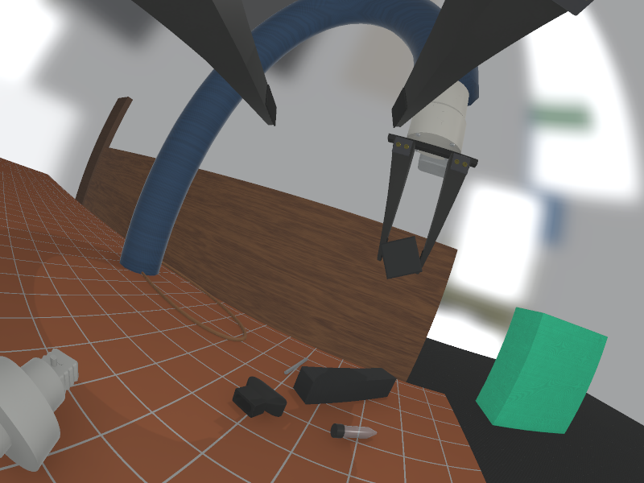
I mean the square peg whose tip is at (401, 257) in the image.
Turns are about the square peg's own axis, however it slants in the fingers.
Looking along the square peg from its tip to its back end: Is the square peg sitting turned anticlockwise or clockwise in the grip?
anticlockwise
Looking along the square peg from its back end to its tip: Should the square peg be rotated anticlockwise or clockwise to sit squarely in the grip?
anticlockwise
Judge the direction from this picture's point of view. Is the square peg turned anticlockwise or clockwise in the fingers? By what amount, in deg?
anticlockwise, 31°
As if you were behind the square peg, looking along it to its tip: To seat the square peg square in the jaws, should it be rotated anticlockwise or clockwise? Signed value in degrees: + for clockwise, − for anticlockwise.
-31
